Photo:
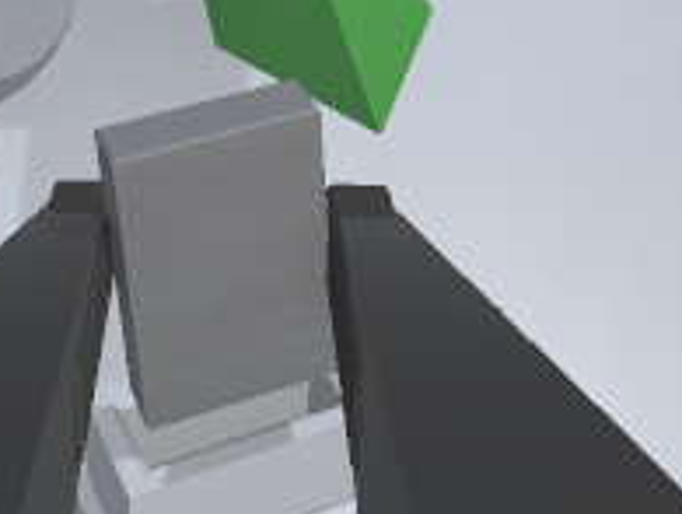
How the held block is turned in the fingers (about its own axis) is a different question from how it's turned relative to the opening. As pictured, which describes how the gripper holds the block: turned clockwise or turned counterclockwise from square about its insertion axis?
It's held turned counterclockwise from square.

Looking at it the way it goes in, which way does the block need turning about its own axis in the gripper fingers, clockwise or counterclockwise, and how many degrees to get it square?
20° clockwise

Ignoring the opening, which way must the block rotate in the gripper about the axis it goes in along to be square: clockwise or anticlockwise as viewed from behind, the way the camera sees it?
clockwise

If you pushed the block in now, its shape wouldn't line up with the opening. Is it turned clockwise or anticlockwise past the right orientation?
It's turned clockwise past it.

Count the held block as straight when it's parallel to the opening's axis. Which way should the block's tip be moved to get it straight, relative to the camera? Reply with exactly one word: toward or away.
away

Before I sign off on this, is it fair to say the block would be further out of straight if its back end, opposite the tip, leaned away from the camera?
Yes

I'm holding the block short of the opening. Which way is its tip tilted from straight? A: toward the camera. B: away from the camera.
A

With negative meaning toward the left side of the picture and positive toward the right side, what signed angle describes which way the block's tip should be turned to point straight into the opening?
-6°

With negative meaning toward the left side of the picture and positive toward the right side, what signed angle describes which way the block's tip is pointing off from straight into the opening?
+6°
